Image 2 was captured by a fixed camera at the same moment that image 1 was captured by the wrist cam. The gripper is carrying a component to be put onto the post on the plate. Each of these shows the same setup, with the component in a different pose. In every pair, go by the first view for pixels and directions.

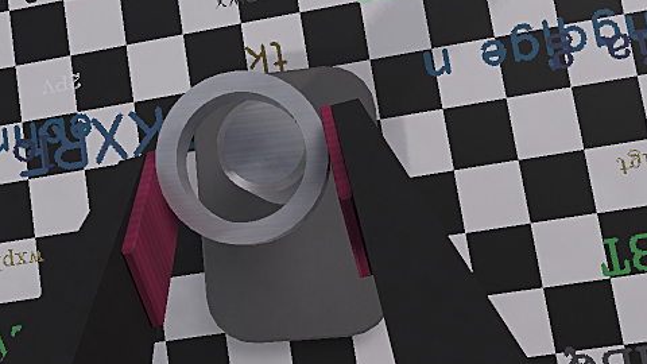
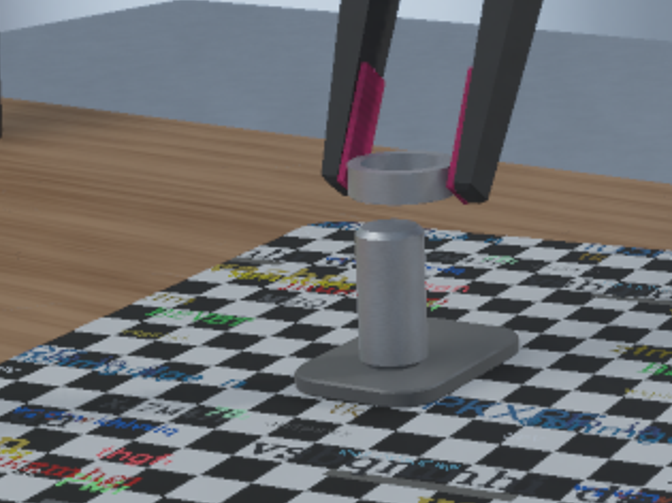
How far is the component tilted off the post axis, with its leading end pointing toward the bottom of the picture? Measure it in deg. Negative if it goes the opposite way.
0
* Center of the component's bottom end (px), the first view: (247, 161)
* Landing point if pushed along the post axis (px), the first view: (254, 166)

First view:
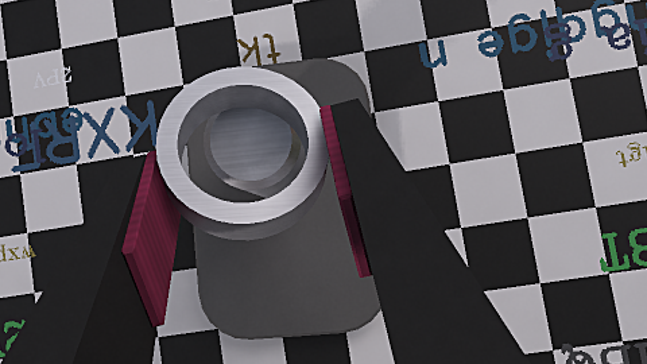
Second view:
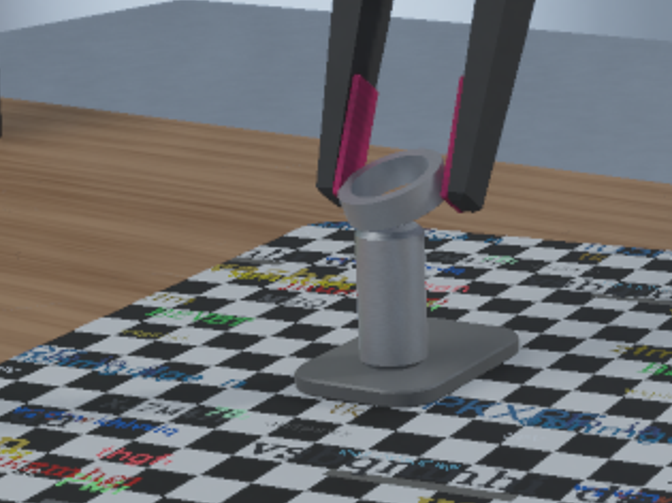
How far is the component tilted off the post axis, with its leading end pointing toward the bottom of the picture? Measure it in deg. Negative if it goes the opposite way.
19
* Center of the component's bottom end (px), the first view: (243, 162)
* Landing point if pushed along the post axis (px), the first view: (248, 165)
